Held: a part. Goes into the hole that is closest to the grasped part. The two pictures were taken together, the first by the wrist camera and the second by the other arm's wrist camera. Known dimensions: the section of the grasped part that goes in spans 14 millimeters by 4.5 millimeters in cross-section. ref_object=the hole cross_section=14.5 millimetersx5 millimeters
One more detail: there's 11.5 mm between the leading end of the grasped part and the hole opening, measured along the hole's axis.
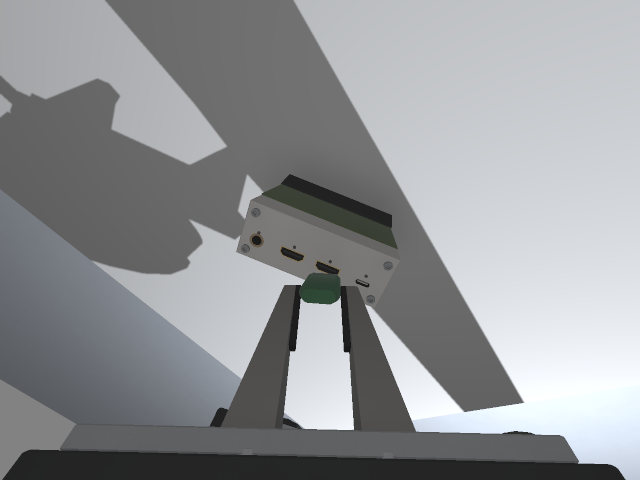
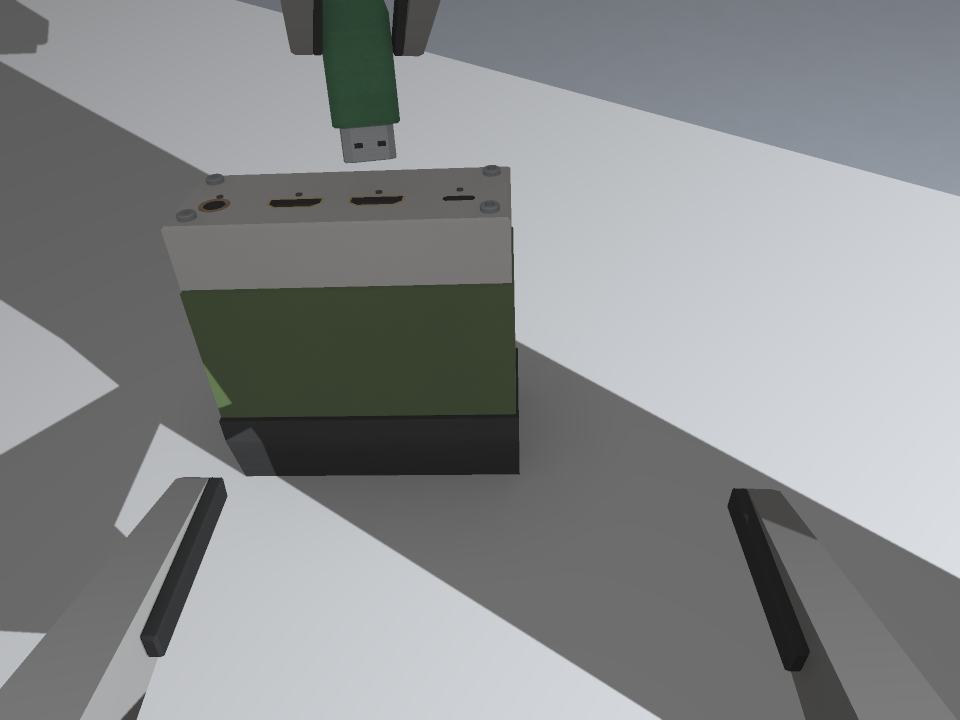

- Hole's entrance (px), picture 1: (327, 268)
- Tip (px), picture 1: (324, 277)
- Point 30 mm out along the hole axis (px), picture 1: (319, 294)
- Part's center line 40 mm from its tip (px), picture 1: (318, 295)
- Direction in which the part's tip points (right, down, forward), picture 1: [0.08, -0.06, 1.00]
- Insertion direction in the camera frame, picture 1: [0.15, -0.32, 0.94]
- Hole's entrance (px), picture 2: (376, 200)
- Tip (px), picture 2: (370, 160)
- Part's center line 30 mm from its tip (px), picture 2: (356, 39)
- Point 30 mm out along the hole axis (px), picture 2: (361, 90)
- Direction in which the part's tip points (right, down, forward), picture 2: [0.07, 0.93, 0.35]
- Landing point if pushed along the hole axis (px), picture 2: (376, 200)
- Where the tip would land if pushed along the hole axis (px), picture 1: (327, 268)
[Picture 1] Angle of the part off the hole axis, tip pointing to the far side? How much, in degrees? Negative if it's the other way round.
16
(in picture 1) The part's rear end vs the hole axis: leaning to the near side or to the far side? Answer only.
Near side
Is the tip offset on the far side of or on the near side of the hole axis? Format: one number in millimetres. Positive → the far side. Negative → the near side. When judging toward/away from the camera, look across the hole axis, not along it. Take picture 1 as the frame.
-0.2
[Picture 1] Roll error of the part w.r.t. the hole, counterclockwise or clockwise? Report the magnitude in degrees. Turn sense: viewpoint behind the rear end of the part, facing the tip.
Counterclockwise, 19 degrees
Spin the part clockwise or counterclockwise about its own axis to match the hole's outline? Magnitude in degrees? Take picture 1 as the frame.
Clockwise, 19 degrees
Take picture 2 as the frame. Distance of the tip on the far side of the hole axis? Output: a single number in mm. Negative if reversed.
0.2
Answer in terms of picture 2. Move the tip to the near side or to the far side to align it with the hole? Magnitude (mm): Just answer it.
Near side, 0.2 mm
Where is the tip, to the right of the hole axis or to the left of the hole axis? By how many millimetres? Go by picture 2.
Right, 0.1 mm
